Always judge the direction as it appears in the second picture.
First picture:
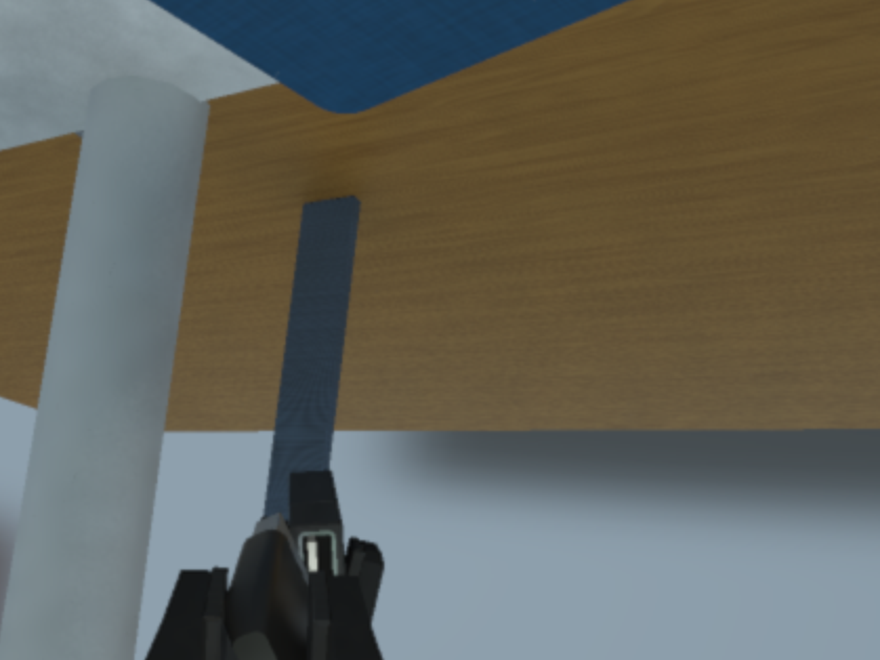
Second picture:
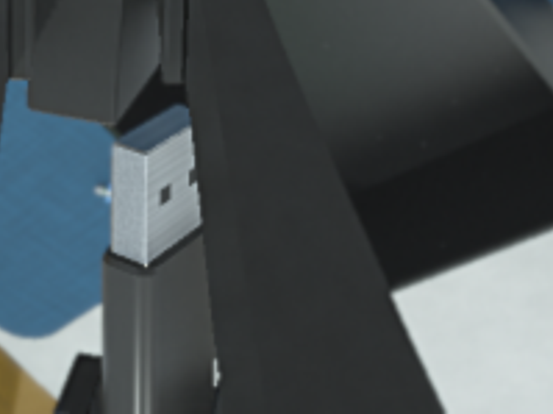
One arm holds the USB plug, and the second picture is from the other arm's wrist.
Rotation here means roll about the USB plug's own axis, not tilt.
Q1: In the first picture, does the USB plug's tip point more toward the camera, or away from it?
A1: away
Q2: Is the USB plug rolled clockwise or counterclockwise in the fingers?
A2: clockwise
